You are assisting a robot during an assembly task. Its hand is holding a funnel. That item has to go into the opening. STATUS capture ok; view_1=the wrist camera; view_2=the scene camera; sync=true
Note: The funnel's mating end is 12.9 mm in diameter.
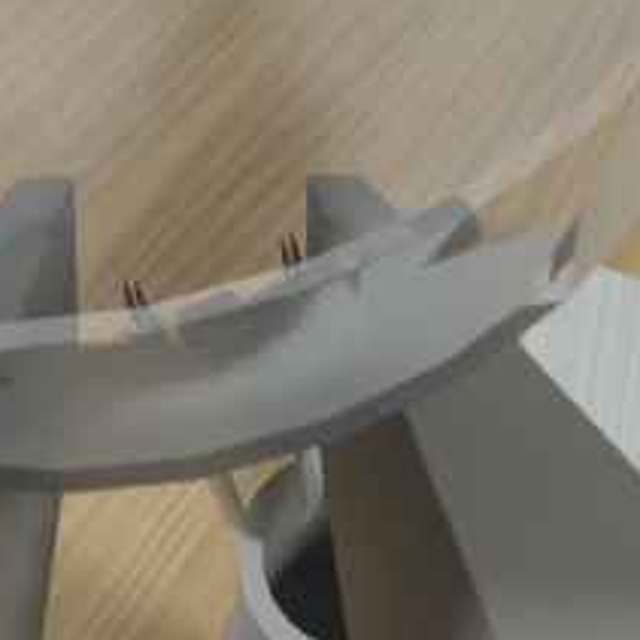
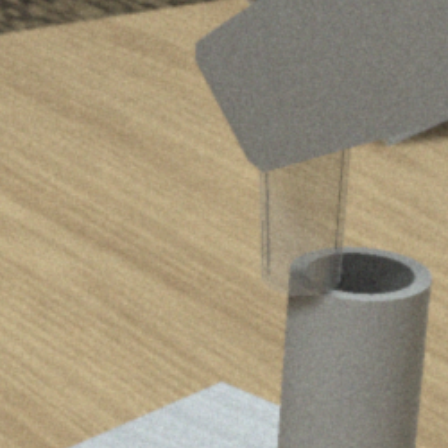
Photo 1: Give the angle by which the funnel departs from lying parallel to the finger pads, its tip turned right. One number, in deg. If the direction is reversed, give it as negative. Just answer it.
8
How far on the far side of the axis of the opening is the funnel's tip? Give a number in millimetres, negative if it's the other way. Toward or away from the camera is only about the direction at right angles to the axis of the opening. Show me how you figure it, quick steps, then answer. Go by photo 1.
Photo 1: tip at (266, 482), opening at (341, 558)
Photo 2: tip at (300, 275), opening at (360, 273)
Let g be the gap along the axis, d the offset away from photo 1's camera, and s the offset to the right in photo 1
s ≈ -7.7 mm
In photo 1 it looks 3.8 mm out along the axis: 0.33 g + 0.94 d + 0.1 s = 3.8
In photo 2 it looks -0.9 mm out along the axis: 0.93 g + 0.18 d + 0.33 s = -0.9
Solving: g = 0.9 mm, d = 4.6 mm
=> 4.6
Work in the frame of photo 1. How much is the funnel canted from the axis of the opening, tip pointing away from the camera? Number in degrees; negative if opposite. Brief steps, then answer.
Tip at (266, 482)
50 mm back along its center line: (186, 173)
If it were straight, that would be at (298, 166)
The difference has a component of 23.8 px toward the camera
At about 12.95 px/mm, that's 23.8 / 12.95 = 1.8 mm
Its back end leans asin(1.8 / 50) = 2° that way, so its tip points away from the camera
=> 2
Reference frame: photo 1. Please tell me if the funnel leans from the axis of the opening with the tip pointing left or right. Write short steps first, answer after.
Tip at (266, 482)
50 mm back along its center line: (186, 173)
If it were straight, that would be at (298, 166)
The difference has a component of 108.4 px left
At about 15.65 px/mm, that's 108.4 / 15.65 = 6.9 mm
Its back end leans asin(6.9 / 50) = 8° that way, so its tip points right
=> right
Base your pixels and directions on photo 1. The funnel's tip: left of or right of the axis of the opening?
left
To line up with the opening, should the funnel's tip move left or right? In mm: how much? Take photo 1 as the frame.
right, 7.7 mm
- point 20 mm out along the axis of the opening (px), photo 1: (362, 467)
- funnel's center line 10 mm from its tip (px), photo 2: (302, 208)
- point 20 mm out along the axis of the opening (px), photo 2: (372, 130)
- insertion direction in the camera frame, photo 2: [-0.01, 0.91, 0.42]
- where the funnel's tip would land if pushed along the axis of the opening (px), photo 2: (300, 282)
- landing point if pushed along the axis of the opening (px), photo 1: (266, 486)
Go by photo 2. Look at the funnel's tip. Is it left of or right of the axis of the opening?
left
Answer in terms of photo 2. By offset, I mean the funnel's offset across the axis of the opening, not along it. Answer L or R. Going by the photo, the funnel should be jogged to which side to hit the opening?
R
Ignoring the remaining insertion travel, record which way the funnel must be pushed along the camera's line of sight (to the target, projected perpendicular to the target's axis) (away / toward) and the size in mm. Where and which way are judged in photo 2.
Away, 4.5 mm
